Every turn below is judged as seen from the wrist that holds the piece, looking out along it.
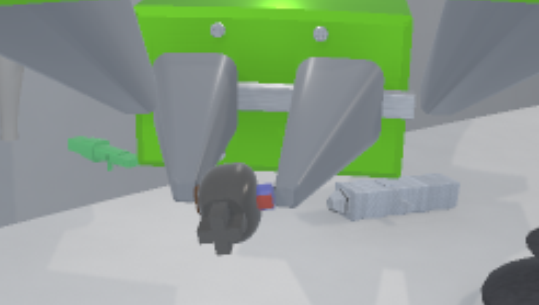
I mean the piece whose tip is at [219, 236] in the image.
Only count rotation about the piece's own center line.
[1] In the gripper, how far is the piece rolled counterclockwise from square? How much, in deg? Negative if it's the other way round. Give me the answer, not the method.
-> -10

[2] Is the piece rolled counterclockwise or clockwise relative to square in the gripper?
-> clockwise
